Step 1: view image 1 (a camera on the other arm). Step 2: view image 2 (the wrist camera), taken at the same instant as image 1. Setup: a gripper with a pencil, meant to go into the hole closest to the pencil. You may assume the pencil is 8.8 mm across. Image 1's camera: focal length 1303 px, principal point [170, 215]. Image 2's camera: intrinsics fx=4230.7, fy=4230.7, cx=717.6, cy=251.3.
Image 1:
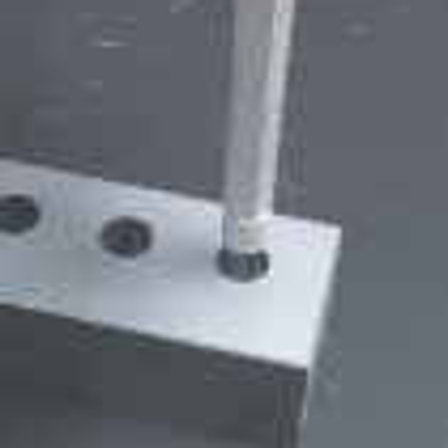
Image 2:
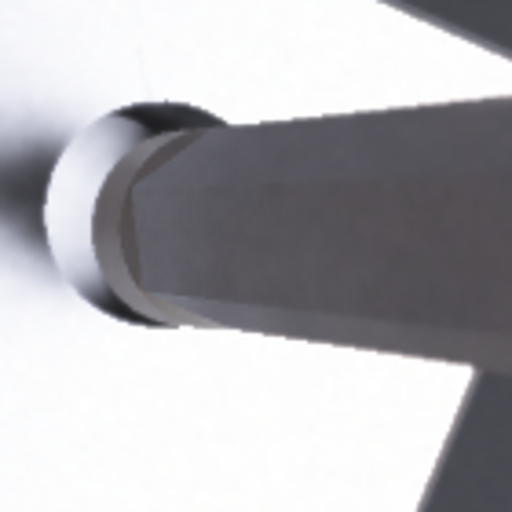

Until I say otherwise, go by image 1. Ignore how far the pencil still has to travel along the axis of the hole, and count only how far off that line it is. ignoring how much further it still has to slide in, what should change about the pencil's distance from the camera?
make it farther

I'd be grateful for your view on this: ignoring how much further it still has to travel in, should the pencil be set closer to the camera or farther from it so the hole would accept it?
farther
